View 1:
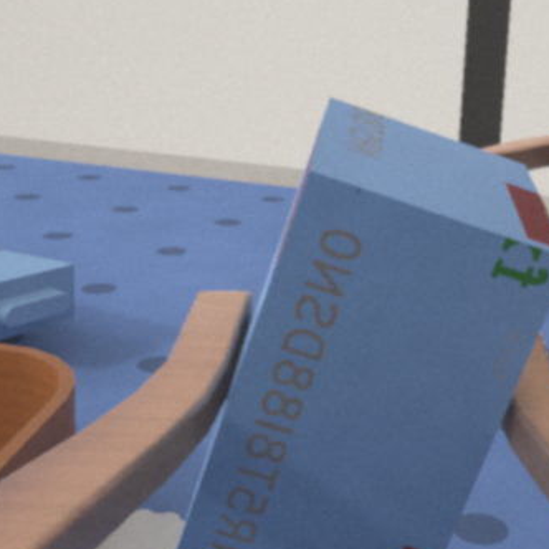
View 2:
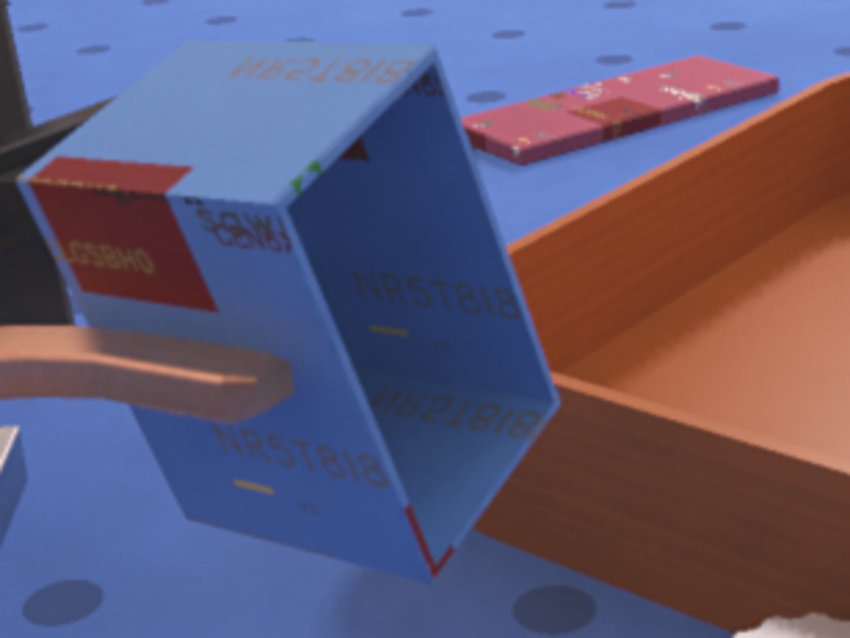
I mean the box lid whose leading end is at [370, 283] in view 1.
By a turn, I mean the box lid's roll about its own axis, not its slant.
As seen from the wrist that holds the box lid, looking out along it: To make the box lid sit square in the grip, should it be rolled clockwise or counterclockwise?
counterclockwise
